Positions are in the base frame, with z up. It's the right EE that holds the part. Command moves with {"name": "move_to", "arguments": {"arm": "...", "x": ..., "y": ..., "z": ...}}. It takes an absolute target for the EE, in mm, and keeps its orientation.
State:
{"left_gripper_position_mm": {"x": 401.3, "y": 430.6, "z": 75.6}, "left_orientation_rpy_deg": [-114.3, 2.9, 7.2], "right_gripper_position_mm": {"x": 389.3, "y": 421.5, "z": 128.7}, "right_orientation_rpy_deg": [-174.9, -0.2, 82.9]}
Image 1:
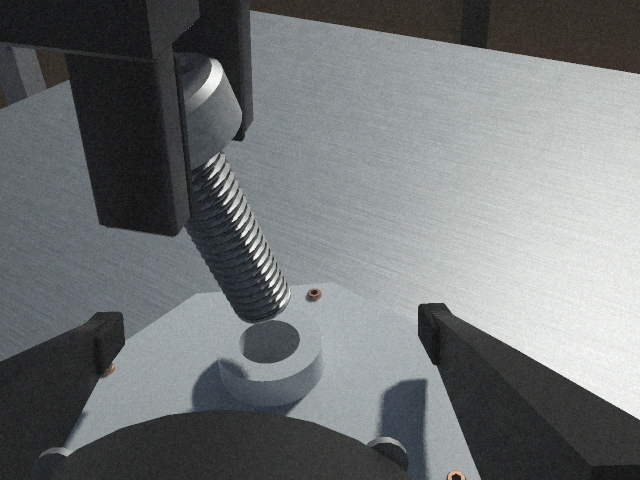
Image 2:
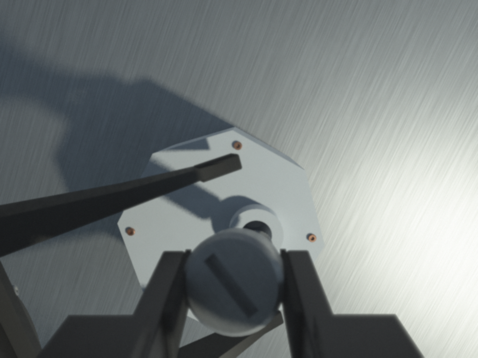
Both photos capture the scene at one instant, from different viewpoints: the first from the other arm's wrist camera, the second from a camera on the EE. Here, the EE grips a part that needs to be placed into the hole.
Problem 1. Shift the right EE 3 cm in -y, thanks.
{"name": "move_to", "arguments": {"arm": "right", "x": 389.3, "y": 391.5, "z": 128.7}}
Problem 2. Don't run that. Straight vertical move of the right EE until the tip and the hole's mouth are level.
{"name": "move_to", "arguments": {"arm": "right", "x": 389.3, "y": 421.5, "z": 114.4}}
